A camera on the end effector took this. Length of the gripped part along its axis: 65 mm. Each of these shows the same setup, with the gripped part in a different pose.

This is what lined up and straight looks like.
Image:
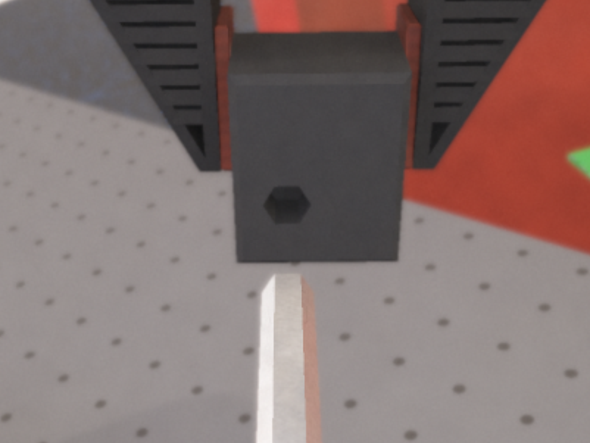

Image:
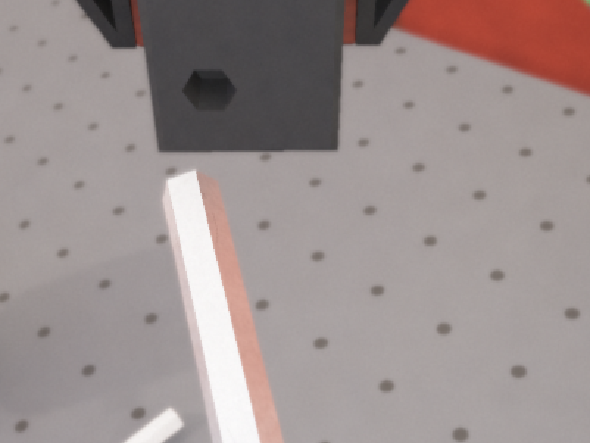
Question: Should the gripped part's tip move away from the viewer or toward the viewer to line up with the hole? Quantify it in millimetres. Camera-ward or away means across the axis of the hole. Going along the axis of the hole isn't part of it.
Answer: 2.0 mm away
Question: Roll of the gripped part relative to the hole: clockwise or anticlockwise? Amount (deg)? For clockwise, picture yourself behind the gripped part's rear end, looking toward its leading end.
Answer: 15° anticlockwise
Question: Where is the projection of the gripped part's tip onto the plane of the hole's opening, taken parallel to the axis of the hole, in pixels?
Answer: (201, 78)
